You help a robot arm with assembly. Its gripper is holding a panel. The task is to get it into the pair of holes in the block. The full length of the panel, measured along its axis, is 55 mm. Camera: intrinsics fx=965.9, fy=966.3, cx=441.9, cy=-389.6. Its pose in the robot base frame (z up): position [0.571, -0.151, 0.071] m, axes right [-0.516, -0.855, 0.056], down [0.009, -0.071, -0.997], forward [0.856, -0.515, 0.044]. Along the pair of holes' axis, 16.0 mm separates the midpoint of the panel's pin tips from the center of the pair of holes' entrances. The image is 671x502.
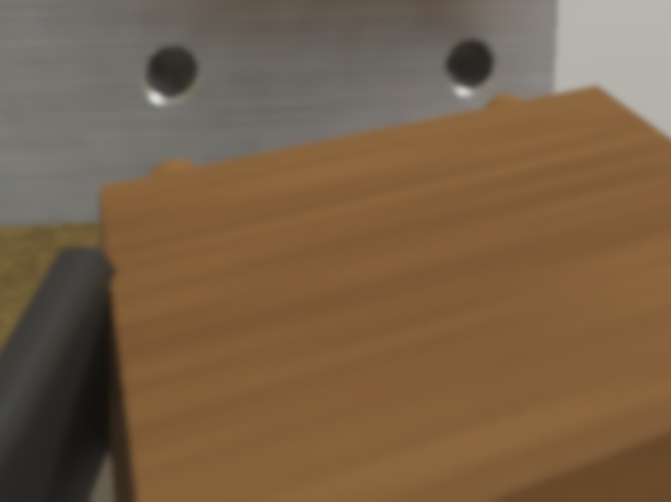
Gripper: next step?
Swing the panel's tail end 12 deg to the left, pivoting on its leading end. Twist it 3 deg clockwise, as seen from its tail end. Shift the panel 0.9 mm to the left and 2.2 mm toward the viewer. Then push it straight in.

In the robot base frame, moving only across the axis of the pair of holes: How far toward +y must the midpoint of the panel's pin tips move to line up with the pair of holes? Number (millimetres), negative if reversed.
+1.3

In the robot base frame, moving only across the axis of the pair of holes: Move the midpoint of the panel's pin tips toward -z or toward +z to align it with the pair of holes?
+z

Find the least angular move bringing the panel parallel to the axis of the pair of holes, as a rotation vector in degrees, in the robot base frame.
[-1, -3, -12]

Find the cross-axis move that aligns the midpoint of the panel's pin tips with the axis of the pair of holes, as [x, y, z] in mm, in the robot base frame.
[0.5, 1.3, 2.0]

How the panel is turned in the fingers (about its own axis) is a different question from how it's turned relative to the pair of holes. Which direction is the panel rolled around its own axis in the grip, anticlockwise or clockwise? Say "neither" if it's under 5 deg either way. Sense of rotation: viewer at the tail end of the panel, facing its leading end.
neither
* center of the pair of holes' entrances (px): [325, 70]
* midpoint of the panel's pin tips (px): [346, 149]
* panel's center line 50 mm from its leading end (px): [572, 491]
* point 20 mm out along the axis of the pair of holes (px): [338, 150]
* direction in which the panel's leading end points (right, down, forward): [-0.39, 0.07, 0.92]
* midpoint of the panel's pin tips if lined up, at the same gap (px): [335, 132]
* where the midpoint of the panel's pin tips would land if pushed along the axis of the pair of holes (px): [335, 85]
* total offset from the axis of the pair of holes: 2.4 mm
